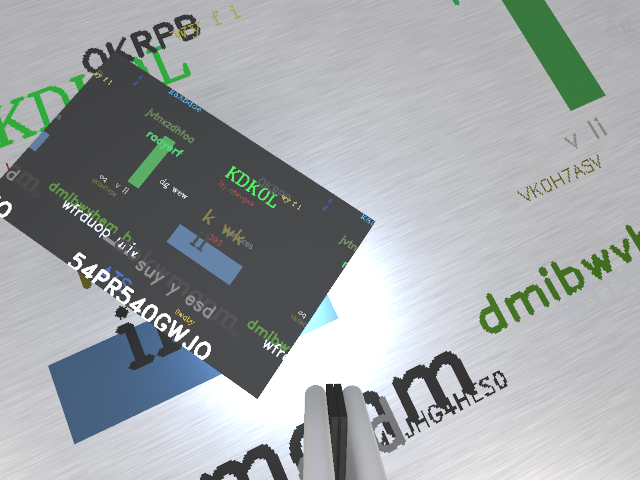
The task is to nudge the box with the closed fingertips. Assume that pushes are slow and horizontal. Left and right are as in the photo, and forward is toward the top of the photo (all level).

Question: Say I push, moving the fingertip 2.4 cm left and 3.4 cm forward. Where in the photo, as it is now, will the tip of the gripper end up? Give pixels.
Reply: (256, 307)

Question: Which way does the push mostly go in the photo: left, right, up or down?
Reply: up

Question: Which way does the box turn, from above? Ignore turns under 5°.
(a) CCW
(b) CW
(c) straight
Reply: c

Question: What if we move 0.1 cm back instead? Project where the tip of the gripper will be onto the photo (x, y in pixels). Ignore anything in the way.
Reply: (332, 423)
